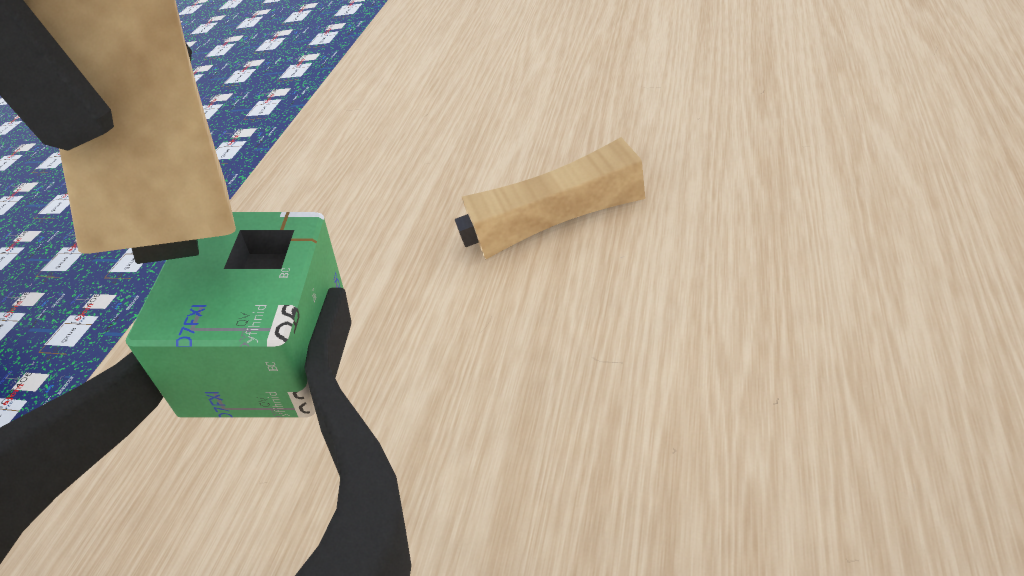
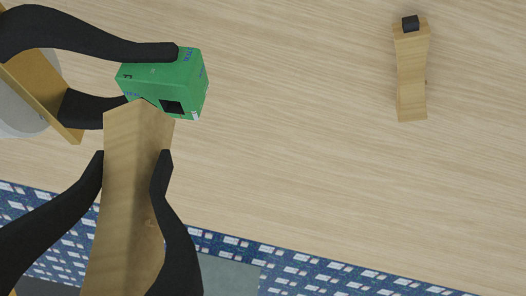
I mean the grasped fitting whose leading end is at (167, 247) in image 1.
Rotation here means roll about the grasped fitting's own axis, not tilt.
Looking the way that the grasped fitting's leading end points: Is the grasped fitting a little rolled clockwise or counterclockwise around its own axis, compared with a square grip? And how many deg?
Counterclockwise, 26°
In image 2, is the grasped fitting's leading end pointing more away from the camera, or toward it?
Away
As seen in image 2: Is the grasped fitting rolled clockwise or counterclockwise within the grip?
Counterclockwise
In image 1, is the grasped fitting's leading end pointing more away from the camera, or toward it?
Away
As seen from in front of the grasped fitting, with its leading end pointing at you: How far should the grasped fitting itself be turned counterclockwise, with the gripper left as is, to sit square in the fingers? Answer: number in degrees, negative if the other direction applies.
+26
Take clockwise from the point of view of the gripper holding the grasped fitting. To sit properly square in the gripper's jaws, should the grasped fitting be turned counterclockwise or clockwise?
Clockwise
